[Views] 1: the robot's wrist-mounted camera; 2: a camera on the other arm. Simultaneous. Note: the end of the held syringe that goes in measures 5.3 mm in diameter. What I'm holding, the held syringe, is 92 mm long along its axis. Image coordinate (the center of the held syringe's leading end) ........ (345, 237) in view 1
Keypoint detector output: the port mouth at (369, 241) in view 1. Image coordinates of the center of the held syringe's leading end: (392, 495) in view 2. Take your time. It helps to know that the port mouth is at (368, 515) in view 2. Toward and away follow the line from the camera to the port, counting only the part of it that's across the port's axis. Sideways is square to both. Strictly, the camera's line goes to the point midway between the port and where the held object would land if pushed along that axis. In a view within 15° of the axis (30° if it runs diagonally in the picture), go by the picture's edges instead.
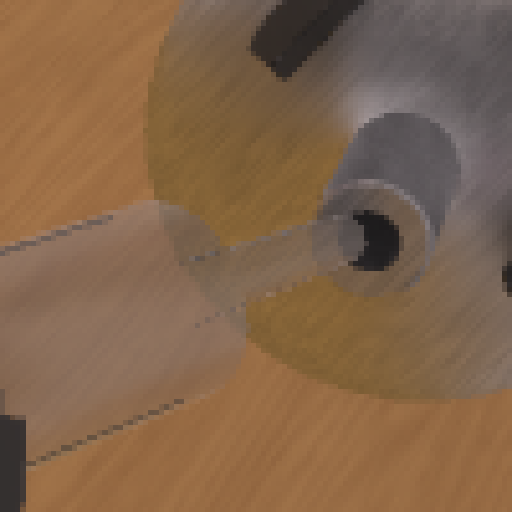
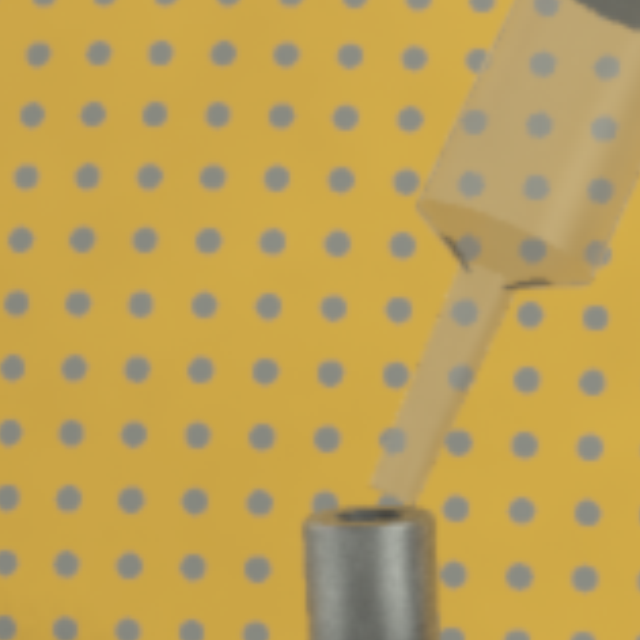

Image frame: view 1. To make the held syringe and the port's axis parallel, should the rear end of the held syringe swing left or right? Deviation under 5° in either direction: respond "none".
Right
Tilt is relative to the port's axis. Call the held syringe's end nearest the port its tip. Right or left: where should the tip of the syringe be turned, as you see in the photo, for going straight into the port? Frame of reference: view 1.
left
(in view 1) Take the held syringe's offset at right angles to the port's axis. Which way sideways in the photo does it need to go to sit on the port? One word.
right
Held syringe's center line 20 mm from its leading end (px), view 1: (193, 292)
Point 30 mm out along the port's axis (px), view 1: (307, 380)
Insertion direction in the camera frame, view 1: [0.26, -0.39, 0.88]
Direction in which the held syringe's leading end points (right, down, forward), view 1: [0.68, -0.26, 0.68]
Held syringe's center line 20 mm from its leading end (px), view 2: (488, 277)
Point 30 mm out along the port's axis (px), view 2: (358, 149)
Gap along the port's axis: 1.5 mm
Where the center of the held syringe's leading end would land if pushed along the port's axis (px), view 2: (392, 513)
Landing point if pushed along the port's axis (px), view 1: (348, 231)
